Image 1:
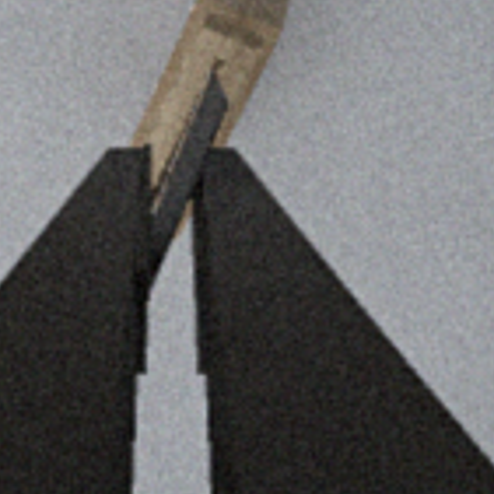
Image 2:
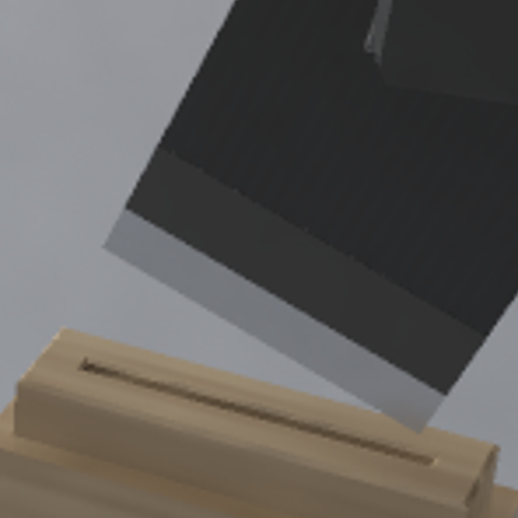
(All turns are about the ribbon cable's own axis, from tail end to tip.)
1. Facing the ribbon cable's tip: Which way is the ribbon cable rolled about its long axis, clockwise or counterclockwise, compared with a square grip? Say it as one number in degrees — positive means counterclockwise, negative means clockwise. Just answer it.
22
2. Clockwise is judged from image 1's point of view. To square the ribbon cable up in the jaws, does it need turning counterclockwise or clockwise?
Counterclockwise
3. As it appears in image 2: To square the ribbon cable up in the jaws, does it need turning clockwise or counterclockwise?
Counterclockwise
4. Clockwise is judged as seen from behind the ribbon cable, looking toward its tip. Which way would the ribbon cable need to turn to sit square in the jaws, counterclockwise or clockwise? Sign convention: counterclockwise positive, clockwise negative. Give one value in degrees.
22
